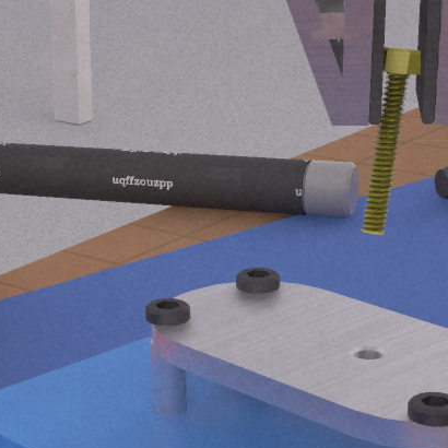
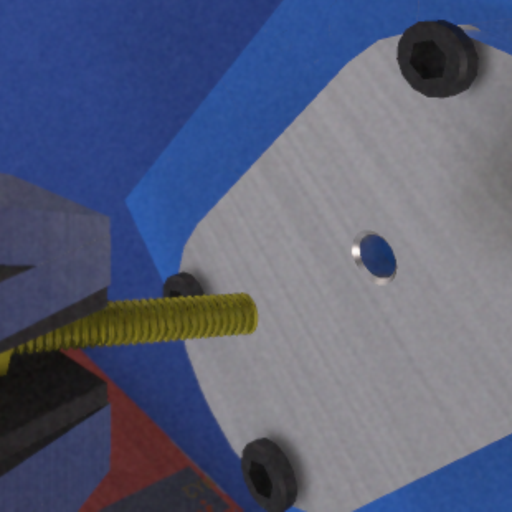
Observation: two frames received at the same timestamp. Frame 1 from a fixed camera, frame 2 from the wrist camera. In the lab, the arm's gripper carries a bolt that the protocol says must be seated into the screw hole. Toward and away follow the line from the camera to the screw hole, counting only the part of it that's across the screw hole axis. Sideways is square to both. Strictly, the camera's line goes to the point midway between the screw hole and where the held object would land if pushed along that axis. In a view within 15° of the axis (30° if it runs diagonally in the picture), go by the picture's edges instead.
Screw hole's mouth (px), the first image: (368, 352)
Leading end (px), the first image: (372, 232)
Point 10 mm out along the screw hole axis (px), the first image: (370, 281)
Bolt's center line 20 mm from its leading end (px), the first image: (397, 75)
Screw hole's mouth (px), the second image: (373, 257)
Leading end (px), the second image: (247, 313)
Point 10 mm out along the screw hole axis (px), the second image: (297, 284)
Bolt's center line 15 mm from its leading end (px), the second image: (72, 326)
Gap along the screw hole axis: 17.0 mm
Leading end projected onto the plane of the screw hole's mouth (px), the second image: (385, 261)
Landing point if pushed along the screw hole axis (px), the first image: (369, 356)
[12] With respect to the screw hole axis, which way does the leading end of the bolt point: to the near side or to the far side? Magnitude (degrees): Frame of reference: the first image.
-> Near side, 10 degrees
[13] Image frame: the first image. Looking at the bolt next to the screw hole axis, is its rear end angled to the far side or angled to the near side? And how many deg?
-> Far side, 10 degrees
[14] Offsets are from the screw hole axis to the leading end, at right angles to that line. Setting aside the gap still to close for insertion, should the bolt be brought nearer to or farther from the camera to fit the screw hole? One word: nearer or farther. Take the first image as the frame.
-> farther
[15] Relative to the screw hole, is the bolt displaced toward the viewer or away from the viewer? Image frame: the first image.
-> Toward the viewer
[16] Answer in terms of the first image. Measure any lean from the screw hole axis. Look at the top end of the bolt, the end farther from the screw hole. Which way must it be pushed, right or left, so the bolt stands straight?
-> Left
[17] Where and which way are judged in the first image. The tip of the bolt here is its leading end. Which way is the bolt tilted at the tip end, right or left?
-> Left
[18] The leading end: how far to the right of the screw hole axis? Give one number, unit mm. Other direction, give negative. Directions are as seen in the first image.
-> 0.1
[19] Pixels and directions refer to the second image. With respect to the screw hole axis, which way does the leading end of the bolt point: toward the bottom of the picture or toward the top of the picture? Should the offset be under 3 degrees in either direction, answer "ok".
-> Down
